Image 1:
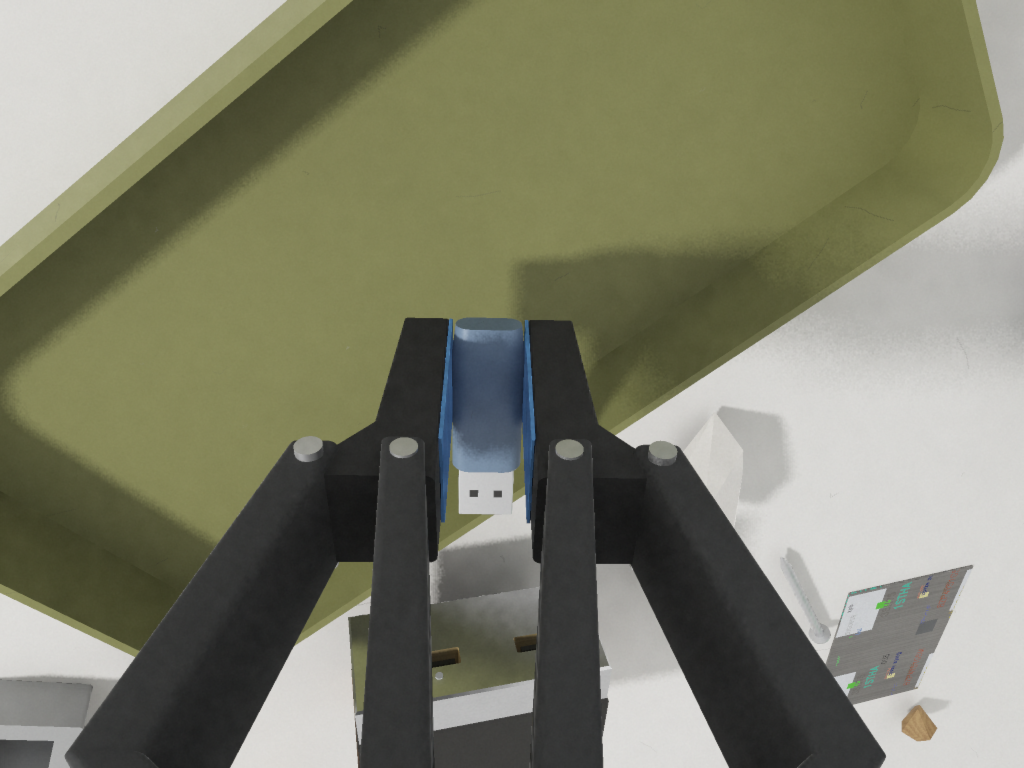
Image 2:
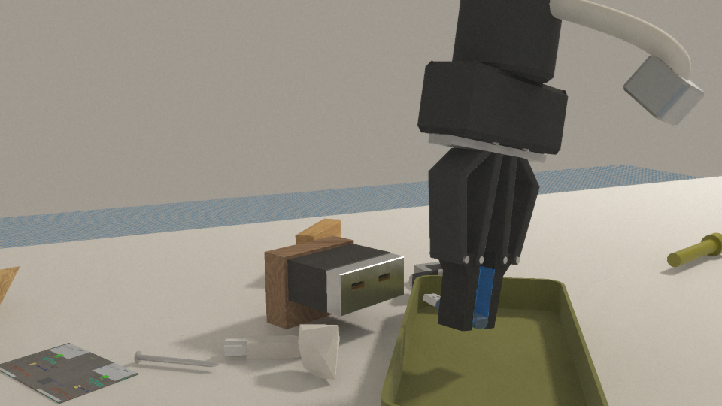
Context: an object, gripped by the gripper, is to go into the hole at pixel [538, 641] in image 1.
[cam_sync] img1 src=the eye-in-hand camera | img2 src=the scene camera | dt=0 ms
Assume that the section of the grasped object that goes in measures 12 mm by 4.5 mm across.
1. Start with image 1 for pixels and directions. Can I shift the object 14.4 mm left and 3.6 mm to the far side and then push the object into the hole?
Not yet. That move goes the wrong way. Swing the object's back end 10° to the near side, pivoting on its tip. Twist it 12° counterclockwise, as seen from its back end. Shift the object 14.4 mm right and 3.6 mm to the far side. Then slide it straight in.
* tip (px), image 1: (485, 509)
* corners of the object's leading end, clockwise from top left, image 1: (459, 503), (511, 503), (512, 515), (458, 514)
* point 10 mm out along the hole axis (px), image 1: (539, 617)
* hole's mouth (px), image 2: (358, 285)
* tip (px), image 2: (428, 296)
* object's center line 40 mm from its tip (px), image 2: (475, 320)
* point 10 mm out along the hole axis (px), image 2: (368, 288)
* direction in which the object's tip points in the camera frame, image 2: [-0.68, -0.29, 0.68]
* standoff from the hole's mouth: 52.0 mm
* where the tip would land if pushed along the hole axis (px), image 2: (372, 281)
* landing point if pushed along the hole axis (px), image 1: (483, 649)
